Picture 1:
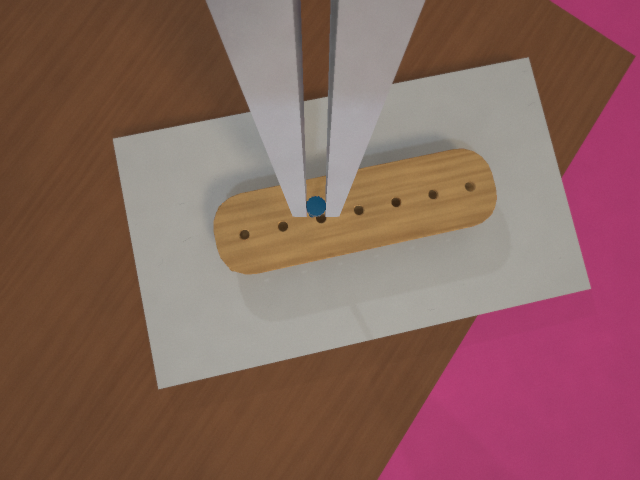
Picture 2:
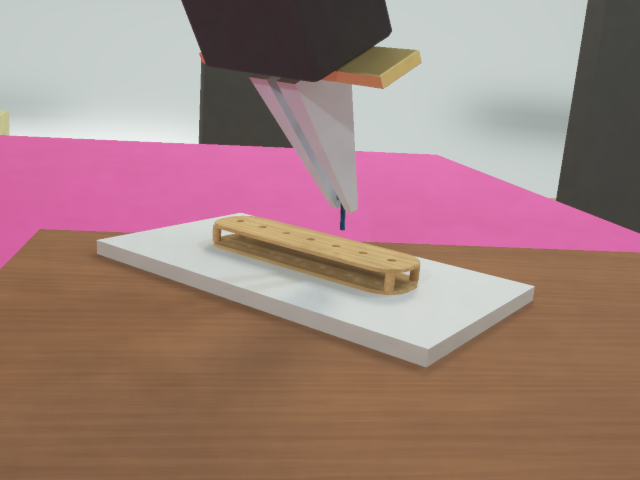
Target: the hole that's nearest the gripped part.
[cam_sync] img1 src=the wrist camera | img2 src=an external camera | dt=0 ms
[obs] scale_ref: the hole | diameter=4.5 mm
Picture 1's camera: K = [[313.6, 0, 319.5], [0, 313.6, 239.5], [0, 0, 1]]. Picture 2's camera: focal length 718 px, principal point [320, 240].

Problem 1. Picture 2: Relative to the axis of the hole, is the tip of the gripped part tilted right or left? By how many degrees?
3° right
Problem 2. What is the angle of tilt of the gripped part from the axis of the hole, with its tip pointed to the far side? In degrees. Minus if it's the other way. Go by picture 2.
-3
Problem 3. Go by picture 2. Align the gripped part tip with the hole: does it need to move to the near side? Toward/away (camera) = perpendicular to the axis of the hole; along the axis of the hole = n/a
no
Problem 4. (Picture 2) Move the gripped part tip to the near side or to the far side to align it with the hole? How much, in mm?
3.1 mm to the far side
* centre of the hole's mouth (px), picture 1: [321, 218]
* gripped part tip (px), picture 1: [312, 214]
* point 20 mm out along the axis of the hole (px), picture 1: [323, 210]
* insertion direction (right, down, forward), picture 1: [-0.03, 0.07, 1.00]
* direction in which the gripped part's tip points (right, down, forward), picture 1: [-0.10, 0.07, 0.99]
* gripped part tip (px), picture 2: [342, 229]
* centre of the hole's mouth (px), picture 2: [336, 245]
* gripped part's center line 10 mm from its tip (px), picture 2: [342, 211]
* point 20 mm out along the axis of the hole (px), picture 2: [339, 209]
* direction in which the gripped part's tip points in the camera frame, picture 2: [-0.03, 0.98, 0.20]
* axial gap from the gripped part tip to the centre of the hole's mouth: 9.8 mm
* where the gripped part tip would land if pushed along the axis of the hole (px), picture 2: [340, 247]
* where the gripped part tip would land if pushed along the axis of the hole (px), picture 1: [312, 217]
